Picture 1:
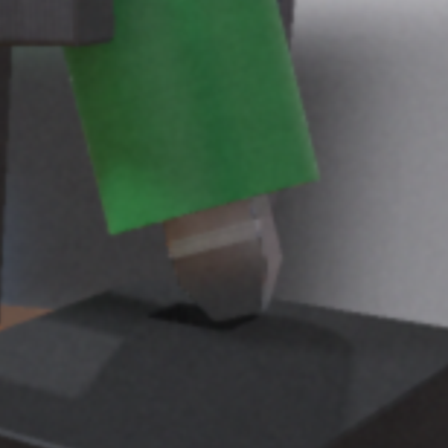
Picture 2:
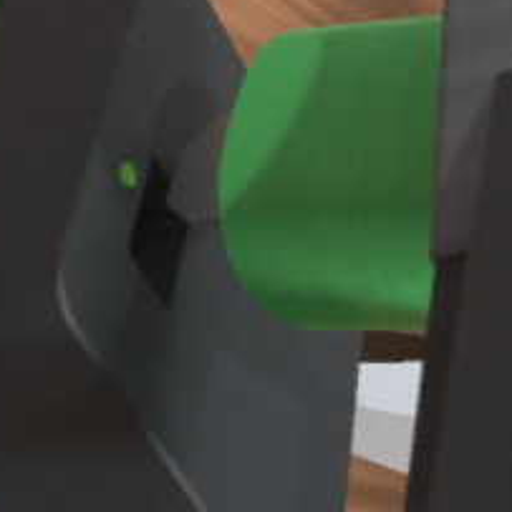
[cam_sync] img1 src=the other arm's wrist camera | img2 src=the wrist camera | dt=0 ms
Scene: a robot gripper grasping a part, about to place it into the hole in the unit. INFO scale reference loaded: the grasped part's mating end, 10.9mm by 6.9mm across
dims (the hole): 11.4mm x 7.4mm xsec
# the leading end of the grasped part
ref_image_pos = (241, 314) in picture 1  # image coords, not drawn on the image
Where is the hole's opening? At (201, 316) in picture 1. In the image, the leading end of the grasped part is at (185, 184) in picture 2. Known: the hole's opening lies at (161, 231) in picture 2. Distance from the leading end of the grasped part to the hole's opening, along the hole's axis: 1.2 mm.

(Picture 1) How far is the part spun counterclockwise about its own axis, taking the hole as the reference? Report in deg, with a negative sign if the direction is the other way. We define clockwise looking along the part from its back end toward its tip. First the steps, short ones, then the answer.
Across its tip, its midline runs from (218, 319) to (264, 309)
Matched to the hole, that would run from (221, 318) to (261, 310)
So it's rolled about 17° counterclockwise
Answer: 17
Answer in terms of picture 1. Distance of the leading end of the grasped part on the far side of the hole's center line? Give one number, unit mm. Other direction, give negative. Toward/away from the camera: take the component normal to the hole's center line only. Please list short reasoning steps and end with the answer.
Picture 1: tip at (241, 314), hole at (201, 316)
Picture 2: tip at (185, 184), hole at (161, 231)
Let g be the gap along the axis, d the offset away from picture 1's camera, and s the offset to the right in picture 1
s ≈ 4.6 mm
In picture 1 it looks 0.1 mm out along the axis: 0.96 g + 0.29 d = 0.1
In picture 2 it looks 2.9 mm out along the axis: 0.91 g - 0.4 d + 0.12 s = 2.9
Solving: g = 1.1 mm, d = -3.3 mm
Answer: -3.3
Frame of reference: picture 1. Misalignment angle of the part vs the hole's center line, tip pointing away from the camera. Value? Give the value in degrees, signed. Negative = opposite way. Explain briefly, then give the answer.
If it were straight, the part would be seen about 73° from end-on
It's seen about 85° from end-on
Its back end leans 85 - 73 = 12° away from the camera, so its tip points towards the camera
Answer: -12
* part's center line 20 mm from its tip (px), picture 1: (198, 146)
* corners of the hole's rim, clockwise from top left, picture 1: (144, 316), (180, 301), (259, 315), (225, 331)
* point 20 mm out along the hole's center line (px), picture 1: (201, 148)
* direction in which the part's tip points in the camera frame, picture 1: [0.26, 0.96, 0.07]
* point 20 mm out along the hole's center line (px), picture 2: (383, 173)
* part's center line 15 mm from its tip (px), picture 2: (330, 177)
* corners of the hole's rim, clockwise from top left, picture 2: (153, 154), (190, 214), (168, 311), (128, 250)
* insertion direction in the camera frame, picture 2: [-0.94, 0.27, 0.19]
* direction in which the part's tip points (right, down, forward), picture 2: [-0.88, 0.11, 0.46]
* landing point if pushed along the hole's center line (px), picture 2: (173, 187)
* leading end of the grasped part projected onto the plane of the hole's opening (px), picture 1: (241, 324)
